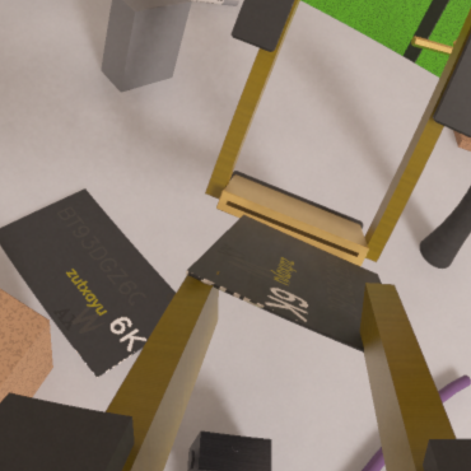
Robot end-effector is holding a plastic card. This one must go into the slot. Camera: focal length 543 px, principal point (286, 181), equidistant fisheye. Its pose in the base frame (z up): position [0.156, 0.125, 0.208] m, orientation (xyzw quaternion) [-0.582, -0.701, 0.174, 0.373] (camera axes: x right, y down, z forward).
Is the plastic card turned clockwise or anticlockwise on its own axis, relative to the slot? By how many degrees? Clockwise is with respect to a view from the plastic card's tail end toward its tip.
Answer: 1° clockwise

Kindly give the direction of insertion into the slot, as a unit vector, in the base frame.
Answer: [-0.84, 0.17, -0.51]

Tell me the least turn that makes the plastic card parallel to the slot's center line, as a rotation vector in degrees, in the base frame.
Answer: [-1, 5, 3]

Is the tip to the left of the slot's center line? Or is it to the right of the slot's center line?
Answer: Right

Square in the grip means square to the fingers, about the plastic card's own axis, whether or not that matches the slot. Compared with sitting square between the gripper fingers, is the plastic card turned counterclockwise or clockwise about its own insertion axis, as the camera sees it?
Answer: Clockwise

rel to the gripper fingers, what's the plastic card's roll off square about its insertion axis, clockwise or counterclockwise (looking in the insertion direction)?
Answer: clockwise

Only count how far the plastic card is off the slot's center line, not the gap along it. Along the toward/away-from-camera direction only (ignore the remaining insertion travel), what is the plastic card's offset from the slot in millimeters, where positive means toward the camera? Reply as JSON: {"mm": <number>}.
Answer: {"mm": -2.7}

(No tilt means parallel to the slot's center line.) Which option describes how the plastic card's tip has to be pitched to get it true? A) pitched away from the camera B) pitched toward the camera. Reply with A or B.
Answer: B

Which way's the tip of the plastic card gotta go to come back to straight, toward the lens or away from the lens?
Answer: Toward

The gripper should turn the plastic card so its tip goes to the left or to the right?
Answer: So the tip goes to the left.

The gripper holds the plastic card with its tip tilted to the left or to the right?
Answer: The tip is tilted to the right.
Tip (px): (310, 245)
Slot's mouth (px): (292, 229)
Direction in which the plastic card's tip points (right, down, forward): [0.06, -0.08, 0.99]
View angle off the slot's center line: 16°
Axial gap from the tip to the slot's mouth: 1.15 cm
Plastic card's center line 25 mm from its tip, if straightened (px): (311, 268)
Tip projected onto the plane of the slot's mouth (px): (310, 236)
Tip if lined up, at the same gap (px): (292, 237)
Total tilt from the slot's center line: 6°
